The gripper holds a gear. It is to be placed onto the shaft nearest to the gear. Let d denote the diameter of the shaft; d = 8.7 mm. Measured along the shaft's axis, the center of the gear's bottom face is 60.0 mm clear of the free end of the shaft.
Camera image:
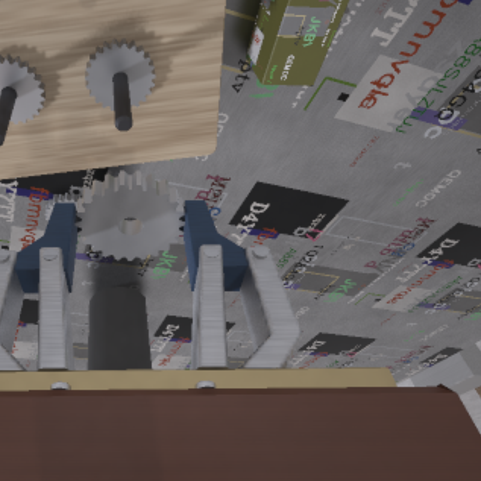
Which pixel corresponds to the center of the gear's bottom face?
x=130, y=212
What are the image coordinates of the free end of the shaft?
x=123, y=125
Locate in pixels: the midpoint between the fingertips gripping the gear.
x=129, y=214
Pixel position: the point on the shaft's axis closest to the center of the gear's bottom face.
x=130, y=213
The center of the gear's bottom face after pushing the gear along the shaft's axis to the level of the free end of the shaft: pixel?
x=123, y=123
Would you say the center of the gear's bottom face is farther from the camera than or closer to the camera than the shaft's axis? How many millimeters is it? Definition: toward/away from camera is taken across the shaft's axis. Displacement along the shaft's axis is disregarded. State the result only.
Closer, 1.0 mm
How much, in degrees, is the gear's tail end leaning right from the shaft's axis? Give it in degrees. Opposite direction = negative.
-2
